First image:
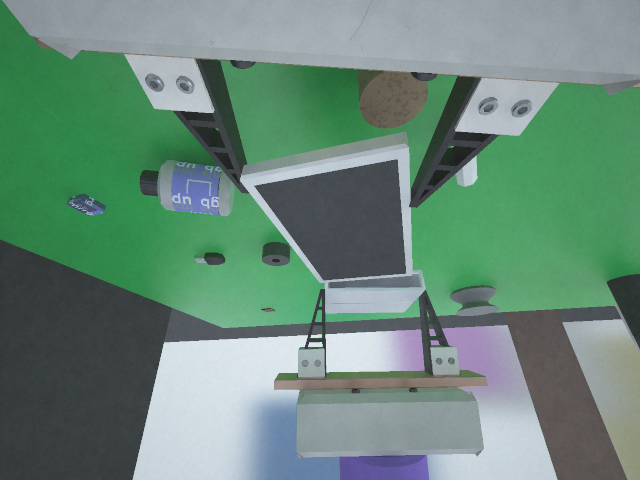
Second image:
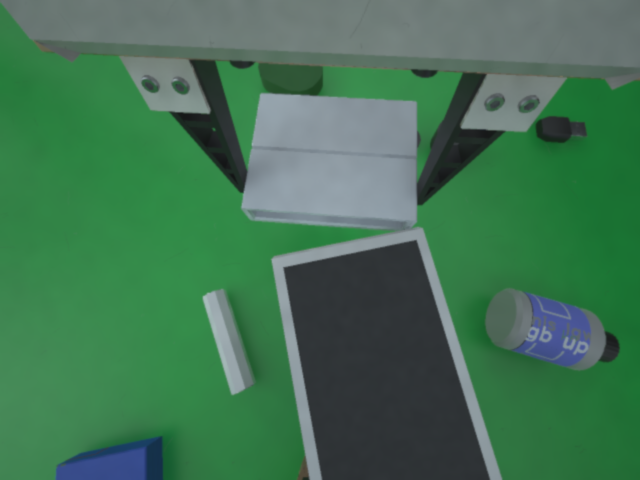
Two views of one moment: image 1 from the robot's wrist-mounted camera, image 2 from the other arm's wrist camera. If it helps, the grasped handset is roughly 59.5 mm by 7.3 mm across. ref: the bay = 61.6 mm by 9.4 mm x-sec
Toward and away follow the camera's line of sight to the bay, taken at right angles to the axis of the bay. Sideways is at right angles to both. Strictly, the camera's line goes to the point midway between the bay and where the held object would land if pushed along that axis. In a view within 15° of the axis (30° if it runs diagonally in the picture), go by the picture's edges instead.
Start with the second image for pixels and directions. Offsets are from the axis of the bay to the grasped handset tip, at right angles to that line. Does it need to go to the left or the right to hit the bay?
left
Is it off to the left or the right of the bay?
right
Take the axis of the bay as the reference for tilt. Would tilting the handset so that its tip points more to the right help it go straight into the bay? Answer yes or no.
yes
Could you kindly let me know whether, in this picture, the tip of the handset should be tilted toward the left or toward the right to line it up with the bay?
The tip should be tilted toward the right.
